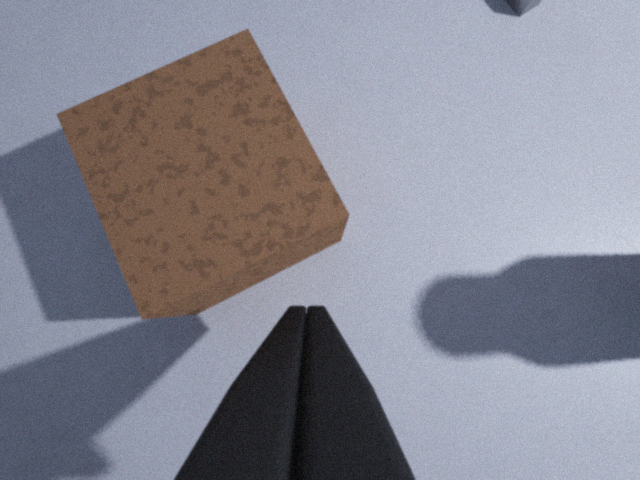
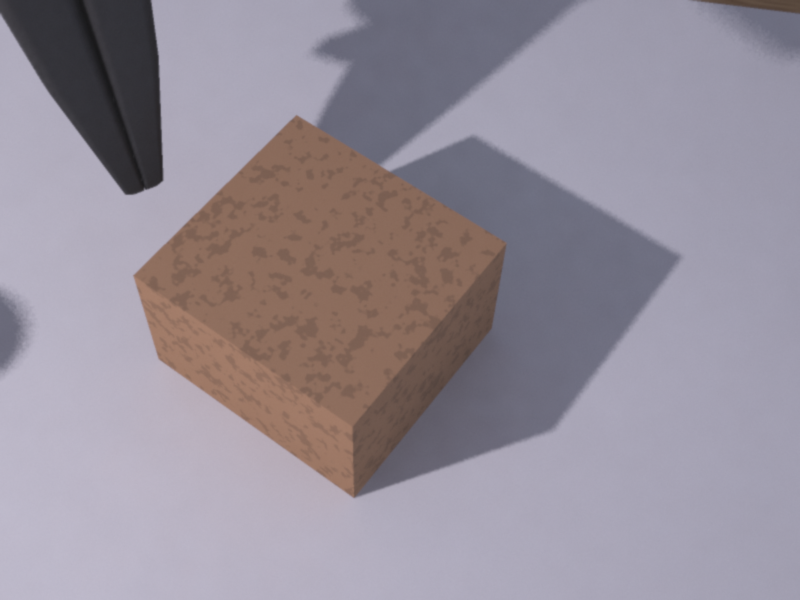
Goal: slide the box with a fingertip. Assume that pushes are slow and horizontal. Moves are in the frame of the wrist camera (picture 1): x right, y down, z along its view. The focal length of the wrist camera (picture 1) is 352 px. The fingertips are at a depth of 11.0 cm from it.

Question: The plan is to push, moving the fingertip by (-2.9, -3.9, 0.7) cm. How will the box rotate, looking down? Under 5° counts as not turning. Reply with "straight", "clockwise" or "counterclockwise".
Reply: straight

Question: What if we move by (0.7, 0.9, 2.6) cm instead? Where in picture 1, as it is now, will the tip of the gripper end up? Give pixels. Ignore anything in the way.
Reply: (328, 325)

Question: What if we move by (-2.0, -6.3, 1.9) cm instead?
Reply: (253, 134)
